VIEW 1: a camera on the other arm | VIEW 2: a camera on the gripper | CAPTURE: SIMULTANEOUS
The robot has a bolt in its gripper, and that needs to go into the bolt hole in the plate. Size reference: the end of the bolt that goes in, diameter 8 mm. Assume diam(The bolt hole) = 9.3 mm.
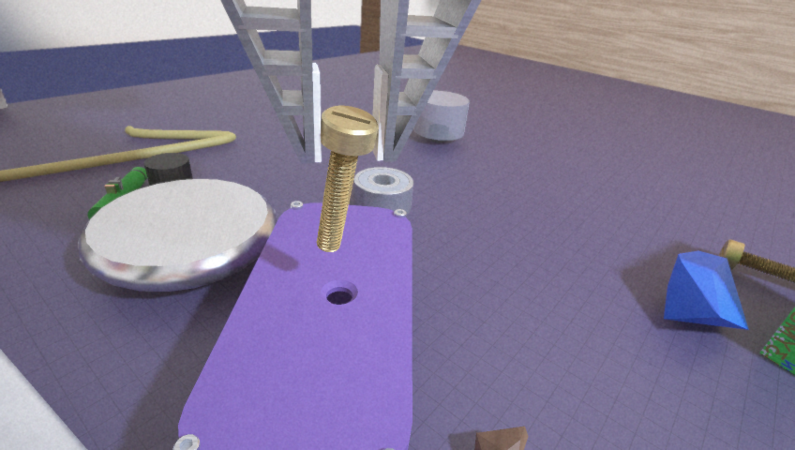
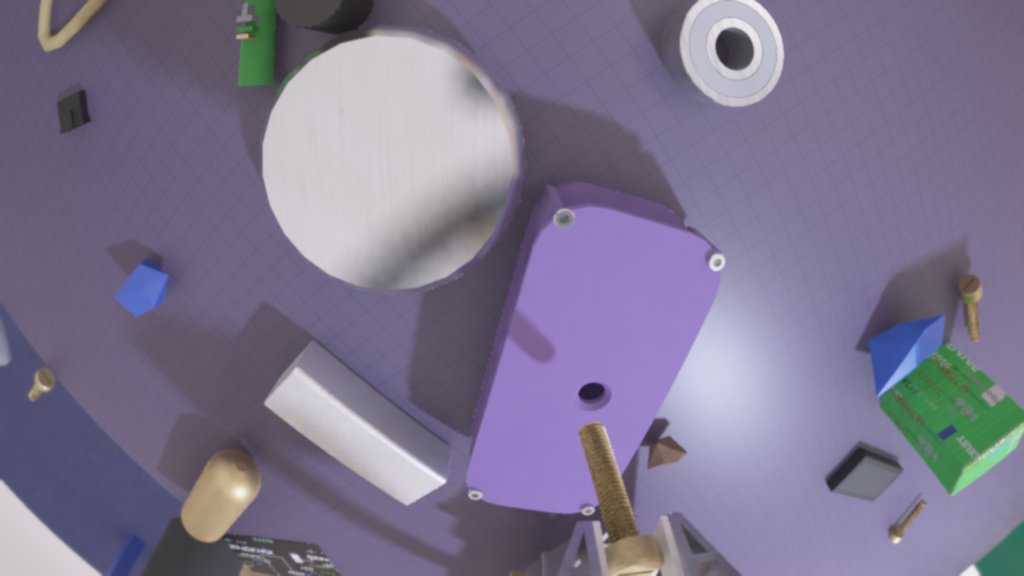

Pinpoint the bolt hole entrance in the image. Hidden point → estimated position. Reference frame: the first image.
(339, 291)
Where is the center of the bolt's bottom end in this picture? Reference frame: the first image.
(328, 244)
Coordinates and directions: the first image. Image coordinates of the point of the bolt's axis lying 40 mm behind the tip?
(347, 137)
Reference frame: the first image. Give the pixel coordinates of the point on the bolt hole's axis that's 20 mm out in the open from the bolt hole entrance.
(339, 244)
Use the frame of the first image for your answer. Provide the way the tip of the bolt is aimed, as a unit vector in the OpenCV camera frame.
[-0.23, 0.75, 0.62]
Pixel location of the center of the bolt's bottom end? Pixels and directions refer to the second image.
(591, 429)
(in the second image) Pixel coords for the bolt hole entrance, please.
(592, 396)
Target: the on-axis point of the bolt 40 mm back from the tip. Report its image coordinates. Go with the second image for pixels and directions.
(628, 552)
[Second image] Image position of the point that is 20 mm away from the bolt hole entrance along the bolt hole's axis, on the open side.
(602, 438)
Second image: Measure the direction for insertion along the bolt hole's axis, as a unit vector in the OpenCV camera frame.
[0.00, -0.43, 0.90]
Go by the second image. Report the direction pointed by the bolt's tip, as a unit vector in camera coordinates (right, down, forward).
[-0.13, -0.56, 0.82]
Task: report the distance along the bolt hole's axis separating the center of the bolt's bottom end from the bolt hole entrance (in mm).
18.5 mm
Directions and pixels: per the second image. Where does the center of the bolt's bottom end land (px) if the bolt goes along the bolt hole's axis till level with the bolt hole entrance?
(583, 390)
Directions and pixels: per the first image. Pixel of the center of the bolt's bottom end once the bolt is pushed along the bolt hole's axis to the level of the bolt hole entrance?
(328, 287)
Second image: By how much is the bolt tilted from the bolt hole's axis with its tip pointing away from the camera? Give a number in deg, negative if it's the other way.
-10.1
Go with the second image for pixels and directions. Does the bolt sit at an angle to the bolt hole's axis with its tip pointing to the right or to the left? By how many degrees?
Left, 4.8°
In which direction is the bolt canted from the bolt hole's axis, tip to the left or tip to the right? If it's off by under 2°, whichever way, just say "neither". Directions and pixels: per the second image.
Left
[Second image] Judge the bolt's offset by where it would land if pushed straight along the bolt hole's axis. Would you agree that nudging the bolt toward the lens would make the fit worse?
Yes
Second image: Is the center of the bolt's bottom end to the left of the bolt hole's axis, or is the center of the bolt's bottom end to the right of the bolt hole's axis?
Left
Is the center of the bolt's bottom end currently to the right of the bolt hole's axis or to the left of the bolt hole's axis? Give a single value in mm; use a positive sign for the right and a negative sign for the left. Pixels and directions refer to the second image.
-2.6
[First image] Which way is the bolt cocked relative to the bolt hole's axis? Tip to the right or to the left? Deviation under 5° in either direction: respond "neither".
Left
